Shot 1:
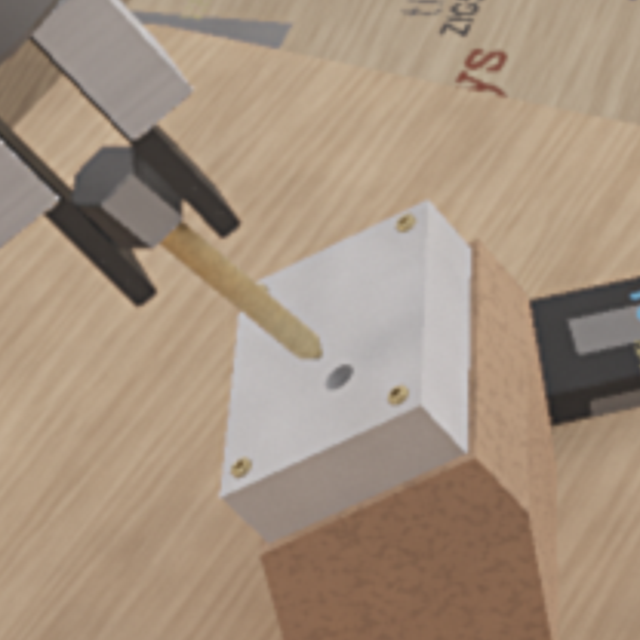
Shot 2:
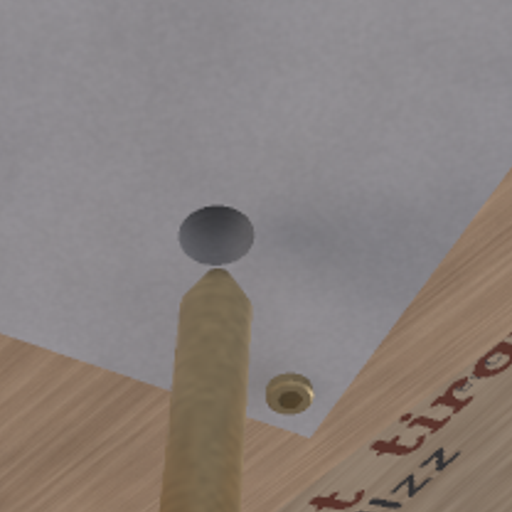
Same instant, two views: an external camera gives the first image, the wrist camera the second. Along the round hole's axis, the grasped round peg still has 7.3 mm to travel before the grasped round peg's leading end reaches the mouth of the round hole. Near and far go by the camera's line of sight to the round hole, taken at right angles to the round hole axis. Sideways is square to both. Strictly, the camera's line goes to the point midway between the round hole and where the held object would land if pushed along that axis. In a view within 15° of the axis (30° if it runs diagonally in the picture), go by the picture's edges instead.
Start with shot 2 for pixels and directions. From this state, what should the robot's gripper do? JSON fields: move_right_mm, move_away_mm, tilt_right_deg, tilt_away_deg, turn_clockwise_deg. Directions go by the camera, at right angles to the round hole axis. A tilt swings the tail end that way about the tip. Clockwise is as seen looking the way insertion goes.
{"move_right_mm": 0.0, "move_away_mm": 0.8, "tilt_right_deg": 5, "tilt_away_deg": -6, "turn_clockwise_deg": 0}
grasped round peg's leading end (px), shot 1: (318, 355)
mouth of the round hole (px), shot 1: (339, 377)
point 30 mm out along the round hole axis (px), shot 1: (256, 291)
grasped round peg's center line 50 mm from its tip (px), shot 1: (169, 231)
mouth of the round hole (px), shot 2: (216, 236)
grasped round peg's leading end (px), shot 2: (218, 277)
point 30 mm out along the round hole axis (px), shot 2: (224, 454)
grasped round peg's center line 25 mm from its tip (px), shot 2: (201, 488)
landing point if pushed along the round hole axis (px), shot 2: (216, 230)
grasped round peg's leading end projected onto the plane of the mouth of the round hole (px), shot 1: (338, 375)
